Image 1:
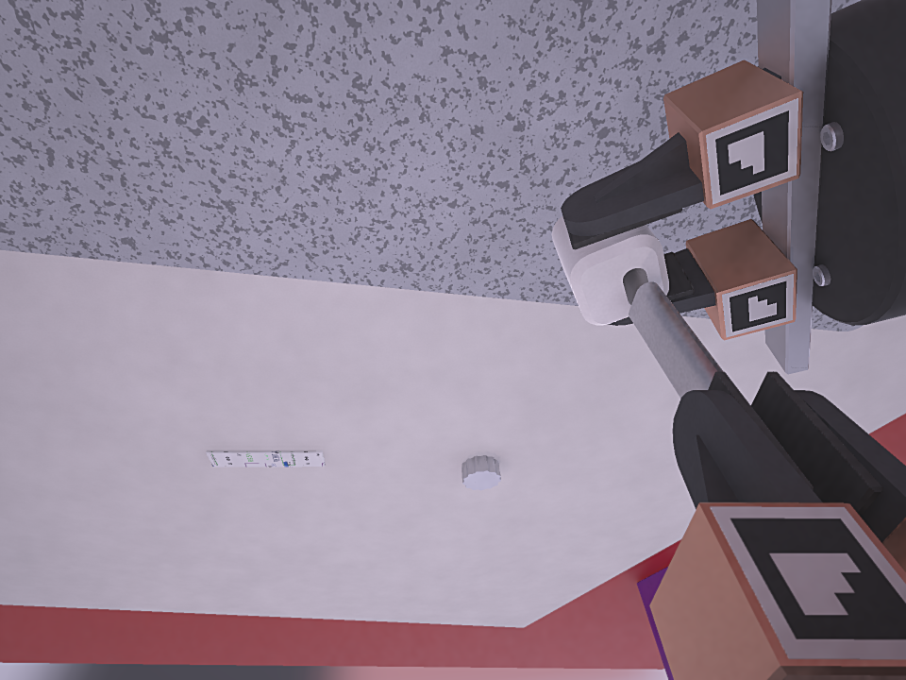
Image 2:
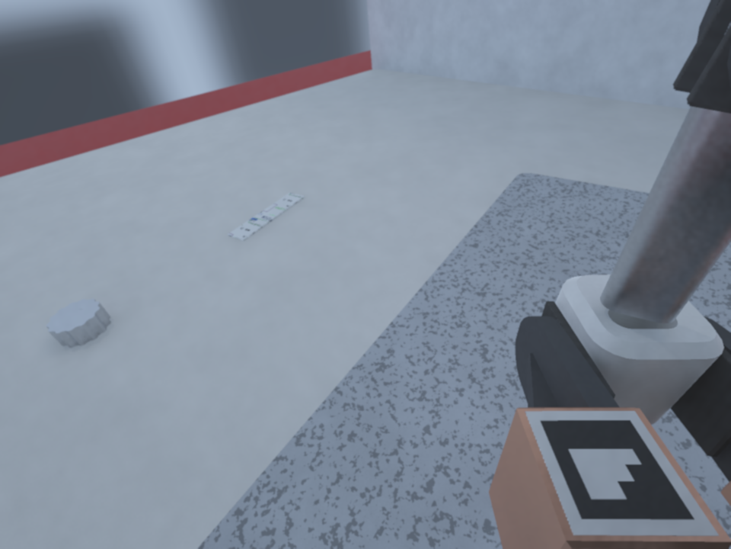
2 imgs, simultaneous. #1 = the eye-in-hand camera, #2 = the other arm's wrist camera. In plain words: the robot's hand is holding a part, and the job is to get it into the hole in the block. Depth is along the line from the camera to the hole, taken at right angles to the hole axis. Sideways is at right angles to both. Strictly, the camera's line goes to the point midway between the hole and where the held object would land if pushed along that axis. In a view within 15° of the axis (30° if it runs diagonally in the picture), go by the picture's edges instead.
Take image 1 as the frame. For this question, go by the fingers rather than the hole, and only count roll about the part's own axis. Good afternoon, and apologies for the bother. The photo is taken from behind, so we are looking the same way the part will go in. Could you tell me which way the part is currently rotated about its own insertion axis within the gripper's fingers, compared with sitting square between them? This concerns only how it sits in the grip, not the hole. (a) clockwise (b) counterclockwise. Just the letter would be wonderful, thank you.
a
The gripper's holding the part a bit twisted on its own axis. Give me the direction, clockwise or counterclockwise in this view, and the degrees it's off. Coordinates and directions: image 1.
Clockwise, 2°
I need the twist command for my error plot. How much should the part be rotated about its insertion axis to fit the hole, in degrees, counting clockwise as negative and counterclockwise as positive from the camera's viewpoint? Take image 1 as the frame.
27°
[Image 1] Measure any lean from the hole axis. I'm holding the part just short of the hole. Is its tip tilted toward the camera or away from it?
Toward the camera.
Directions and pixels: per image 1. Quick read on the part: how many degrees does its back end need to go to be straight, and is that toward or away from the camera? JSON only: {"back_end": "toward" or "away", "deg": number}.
{"back_end": "toward", "deg": 5}
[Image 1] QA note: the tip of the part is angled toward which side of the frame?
Left
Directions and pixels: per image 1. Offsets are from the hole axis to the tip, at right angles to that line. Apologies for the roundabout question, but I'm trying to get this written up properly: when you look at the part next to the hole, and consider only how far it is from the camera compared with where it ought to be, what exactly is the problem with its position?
It's too far from the camera
